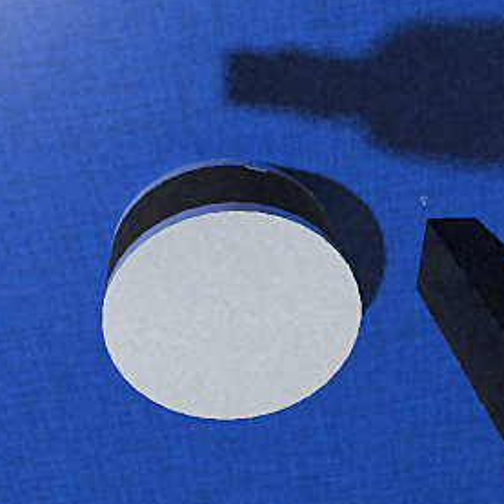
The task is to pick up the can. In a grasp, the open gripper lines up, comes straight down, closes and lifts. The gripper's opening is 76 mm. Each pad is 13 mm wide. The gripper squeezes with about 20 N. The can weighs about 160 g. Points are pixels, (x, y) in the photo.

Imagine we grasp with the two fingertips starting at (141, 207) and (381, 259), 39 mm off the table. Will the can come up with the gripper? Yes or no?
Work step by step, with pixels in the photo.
Way in: clear.
Between the pads: nothing. They close 4 mm short of it.
Answer: No
